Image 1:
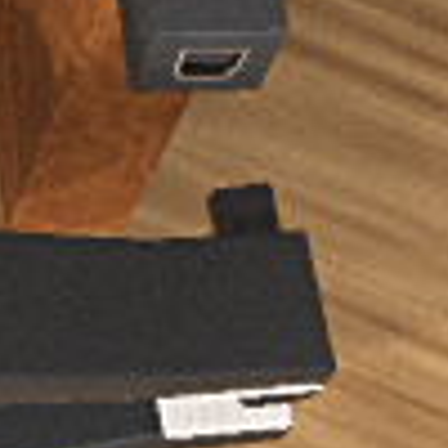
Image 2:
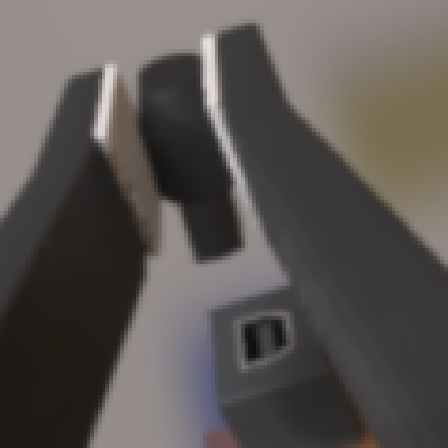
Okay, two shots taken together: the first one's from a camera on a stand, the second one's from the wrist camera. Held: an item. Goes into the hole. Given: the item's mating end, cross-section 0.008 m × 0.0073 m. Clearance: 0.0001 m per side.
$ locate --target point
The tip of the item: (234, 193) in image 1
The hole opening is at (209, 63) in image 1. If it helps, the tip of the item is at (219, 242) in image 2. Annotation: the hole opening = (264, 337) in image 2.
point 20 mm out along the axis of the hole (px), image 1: (228, 192)

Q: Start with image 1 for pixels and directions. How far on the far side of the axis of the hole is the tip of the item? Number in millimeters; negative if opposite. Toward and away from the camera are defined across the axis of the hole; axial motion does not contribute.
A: 0
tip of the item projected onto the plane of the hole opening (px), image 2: (264, 332)
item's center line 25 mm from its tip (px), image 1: (274, 366)
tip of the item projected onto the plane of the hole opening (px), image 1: (215, 63)
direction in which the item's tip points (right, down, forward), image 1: [-0.14, -0.94, 0.30]

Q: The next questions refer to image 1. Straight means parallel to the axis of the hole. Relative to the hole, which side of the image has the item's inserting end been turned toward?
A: Left

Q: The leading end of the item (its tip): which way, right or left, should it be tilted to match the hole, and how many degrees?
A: Right, 4°
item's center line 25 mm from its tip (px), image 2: (177, 97)
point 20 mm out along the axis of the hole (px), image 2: (220, 247)

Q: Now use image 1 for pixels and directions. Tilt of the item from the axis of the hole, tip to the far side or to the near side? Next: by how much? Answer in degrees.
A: near side, 8°

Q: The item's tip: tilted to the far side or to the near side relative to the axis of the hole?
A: near side
